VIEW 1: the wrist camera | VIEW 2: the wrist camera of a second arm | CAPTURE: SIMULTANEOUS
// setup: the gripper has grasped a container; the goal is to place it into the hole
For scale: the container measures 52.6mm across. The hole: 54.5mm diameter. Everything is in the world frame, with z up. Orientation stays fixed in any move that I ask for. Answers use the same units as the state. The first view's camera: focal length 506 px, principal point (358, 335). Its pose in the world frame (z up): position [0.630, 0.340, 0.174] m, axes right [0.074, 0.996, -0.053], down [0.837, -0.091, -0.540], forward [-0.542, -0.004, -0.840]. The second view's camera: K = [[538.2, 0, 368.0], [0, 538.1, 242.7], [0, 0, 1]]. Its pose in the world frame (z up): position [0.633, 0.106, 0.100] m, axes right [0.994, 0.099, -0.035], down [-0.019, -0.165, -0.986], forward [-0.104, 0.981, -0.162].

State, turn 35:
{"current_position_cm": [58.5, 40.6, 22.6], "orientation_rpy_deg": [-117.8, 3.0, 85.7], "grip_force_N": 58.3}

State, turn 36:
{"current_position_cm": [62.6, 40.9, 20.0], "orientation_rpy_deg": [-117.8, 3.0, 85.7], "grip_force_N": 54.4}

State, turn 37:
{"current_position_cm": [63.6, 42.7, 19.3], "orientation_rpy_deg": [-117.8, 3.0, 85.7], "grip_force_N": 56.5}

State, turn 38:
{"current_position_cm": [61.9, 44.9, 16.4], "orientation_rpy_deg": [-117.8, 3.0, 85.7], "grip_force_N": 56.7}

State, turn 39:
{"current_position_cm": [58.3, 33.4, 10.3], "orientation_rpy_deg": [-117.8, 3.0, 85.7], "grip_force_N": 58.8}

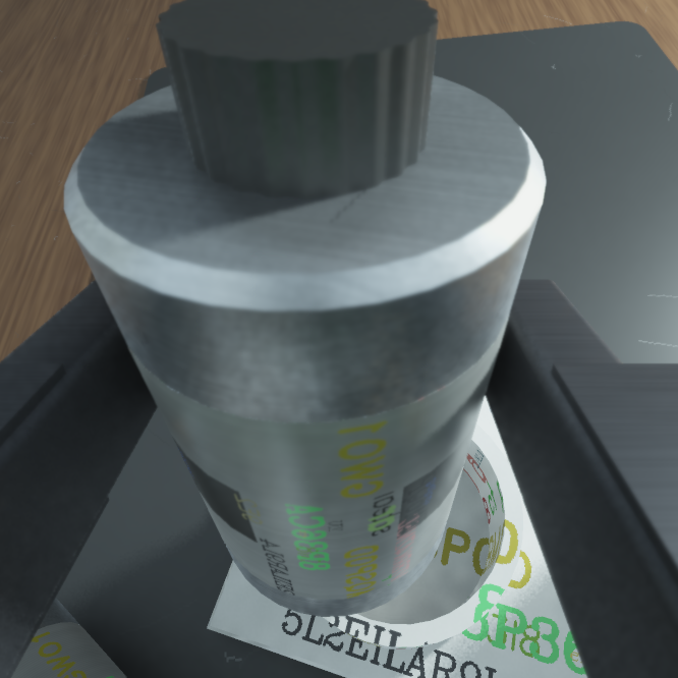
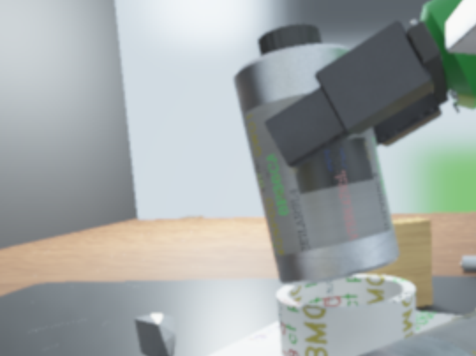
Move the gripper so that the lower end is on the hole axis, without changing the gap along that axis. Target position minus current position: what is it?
[0.0, 1.5, 0.0]
